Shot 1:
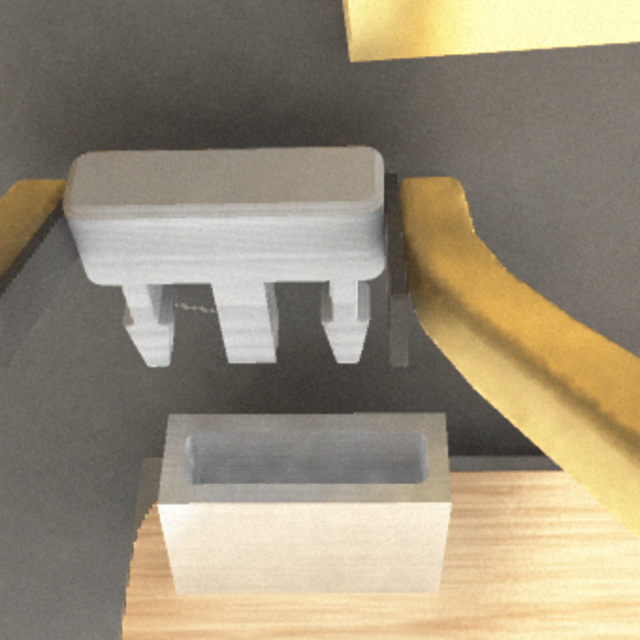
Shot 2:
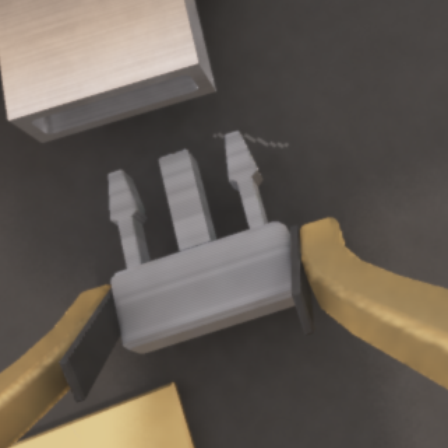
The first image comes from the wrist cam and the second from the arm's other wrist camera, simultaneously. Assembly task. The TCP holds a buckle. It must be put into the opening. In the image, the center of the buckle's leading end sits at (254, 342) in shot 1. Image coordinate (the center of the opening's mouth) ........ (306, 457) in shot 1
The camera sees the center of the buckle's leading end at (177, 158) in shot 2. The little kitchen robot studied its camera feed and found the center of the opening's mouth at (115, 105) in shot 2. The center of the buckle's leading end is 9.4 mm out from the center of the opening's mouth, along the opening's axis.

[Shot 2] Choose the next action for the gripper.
Swing the buckle's tail end 5 deg away from the viewer, pivoting on its leading end. Shift the buckle 1.0 cm to the left and 0.9 cm toward the viewer. Then slide it straight in.
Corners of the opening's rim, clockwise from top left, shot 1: (187, 431), (426, 431), (429, 483), (181, 484)
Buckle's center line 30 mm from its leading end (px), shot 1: (228, 202)
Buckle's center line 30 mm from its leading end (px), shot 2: (212, 300)
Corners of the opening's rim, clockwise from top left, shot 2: (28, 121), (188, 73), (199, 89), (48, 135)
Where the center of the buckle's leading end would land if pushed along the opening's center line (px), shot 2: (168, 116)
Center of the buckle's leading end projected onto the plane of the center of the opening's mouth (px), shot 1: (257, 383)
